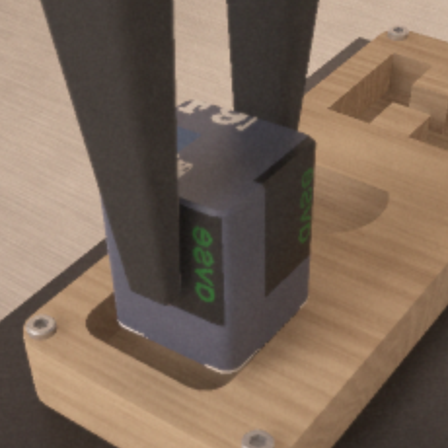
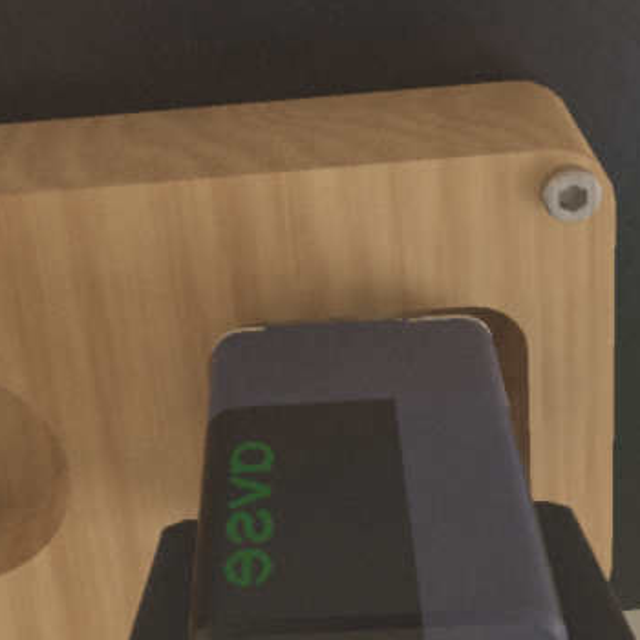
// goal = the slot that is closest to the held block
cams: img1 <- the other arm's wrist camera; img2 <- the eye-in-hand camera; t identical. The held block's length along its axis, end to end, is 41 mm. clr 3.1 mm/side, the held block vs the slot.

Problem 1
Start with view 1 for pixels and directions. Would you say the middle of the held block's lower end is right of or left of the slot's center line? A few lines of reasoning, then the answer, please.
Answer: Leading end at (213, 310), slot at (193, 311)
Gap along the axis ≈ 1.3 mm
Pushed straight in, it lands at (213, 314)
Its miss has a component of 19.9 px right
Scale that way ≈ 4.26 px/mm
Offset = 19.9 / 4.26 = 4.7 mm
So: Right

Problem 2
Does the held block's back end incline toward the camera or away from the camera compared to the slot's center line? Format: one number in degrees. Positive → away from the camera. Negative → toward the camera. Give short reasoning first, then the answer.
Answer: If it were straight, the held block would be seen about 47° from end-on
It's seen about 50° from end-on
Its back end leans 50 - 47 = 3° away from the camera, so its leading end points toward the camera
So: 3

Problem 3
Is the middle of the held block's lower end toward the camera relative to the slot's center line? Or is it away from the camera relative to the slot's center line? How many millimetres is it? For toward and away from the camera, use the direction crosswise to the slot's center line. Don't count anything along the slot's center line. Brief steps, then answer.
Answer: View 1: leading end at (213, 310), slot at (193, 311)
View 2: leading end at (357, 426), slot at (373, 446)
Let g be the gap along the axis, d the offset away from view 1's camera, and s the offset to the right in view 1
s ≈ 4.7 mm
In view 1 it looks 0.1 mm out along the axis: 0.74 g + 0.68 d - 0.01 s = 0.1
In view 2 it looks -1.7 mm across the axis (right is positive): -0.82 d - 0.57 s = -1.7
Solving: g = 1.3 mm, d = -1.2 mm
So: 1.2 mm toward

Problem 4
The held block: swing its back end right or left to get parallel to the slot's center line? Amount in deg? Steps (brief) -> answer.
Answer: Leading end at (213, 310)
30 mm back along its center line: (208, 199)
If it were straight, that would be at (211, 203)
The difference has a component of 3.0 px left
At about 4.79 px/mm, that's 3.0 / 4.79 = 0.6 mm
Its back end leans asin(0.6 / 30) = 1° that way, so its leading end points right
So: 1° right
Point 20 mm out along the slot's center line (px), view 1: (191, 243)
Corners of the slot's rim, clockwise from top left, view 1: (73, 325), (177, 237), (311, 297), (212, 400)
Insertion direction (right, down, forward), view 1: [0.02, 0.66, 0.75]
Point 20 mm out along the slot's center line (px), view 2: (390, 573)
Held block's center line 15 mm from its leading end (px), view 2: (365, 523)
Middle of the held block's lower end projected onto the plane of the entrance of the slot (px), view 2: (356, 419)

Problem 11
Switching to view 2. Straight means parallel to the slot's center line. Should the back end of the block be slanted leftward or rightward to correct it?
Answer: It should be slanted rightward.

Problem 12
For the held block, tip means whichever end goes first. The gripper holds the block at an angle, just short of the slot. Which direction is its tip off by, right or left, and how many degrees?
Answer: Right, 2 degrees
